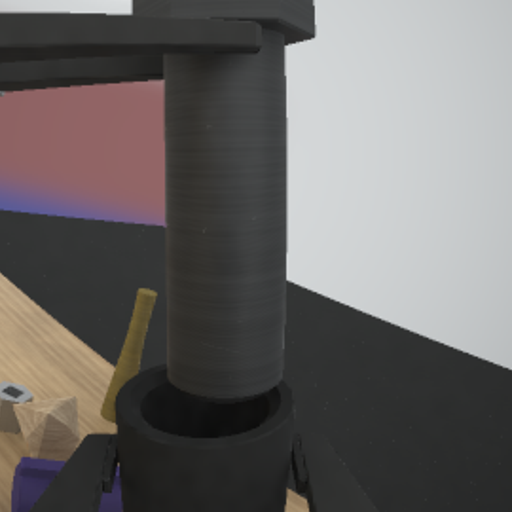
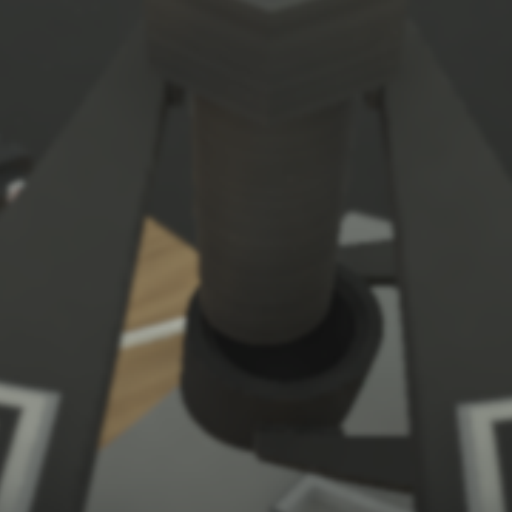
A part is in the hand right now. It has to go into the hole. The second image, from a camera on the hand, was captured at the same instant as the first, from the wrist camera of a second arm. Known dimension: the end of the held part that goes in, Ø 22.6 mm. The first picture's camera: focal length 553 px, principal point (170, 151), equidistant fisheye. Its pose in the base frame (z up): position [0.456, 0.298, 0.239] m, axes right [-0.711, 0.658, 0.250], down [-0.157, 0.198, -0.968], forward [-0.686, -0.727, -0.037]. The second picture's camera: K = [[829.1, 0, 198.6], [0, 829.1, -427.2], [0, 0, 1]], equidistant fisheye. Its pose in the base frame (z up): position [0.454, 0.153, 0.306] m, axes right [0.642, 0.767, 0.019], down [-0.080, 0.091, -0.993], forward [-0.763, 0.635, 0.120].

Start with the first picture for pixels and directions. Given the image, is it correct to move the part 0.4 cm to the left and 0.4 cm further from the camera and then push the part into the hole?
No. That move goes the wrong way. Tilt the part's tail end 4.0° nearer to the camera, pivoting on its tip. Move the part 0.4 cm to the left and 0.4 cm nearer to the camera. Then slide it straight in.
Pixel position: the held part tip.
(224, 382)
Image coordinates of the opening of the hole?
(205, 396)
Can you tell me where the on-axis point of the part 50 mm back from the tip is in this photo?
(225, 125)
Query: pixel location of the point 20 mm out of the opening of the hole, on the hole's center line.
(205, 300)
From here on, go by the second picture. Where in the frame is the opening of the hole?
(285, 320)
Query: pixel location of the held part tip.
(264, 299)
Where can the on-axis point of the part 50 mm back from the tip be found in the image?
(273, 120)
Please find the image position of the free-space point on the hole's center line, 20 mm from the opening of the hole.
(299, 262)
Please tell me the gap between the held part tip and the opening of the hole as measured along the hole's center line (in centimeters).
0.1 cm
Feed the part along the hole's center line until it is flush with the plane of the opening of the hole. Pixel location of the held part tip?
(264, 301)
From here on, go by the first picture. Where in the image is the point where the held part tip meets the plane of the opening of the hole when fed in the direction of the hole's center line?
(224, 387)
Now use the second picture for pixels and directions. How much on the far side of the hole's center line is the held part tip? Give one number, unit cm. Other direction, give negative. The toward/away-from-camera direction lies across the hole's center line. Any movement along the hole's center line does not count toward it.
0.3
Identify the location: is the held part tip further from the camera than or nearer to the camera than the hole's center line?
further
